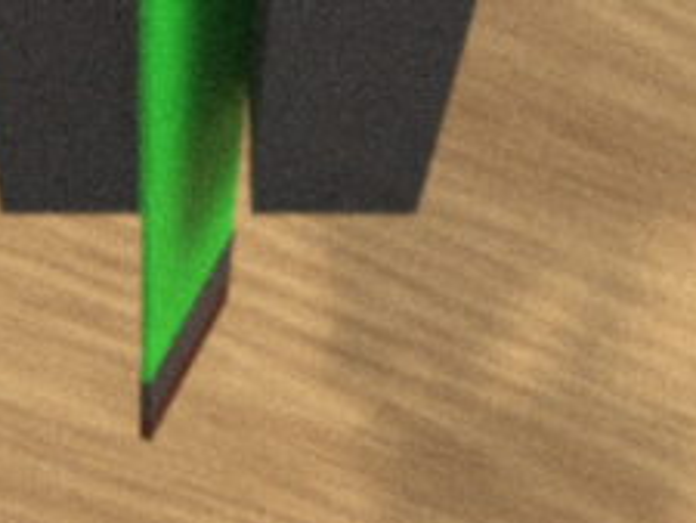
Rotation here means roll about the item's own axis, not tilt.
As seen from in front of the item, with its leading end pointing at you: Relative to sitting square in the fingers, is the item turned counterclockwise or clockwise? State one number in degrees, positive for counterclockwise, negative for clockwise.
+25.9

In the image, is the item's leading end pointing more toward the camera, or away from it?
away

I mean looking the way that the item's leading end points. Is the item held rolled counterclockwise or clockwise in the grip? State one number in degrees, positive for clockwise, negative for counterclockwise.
+25.9

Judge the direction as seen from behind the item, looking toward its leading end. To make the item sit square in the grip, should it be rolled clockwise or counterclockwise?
counterclockwise
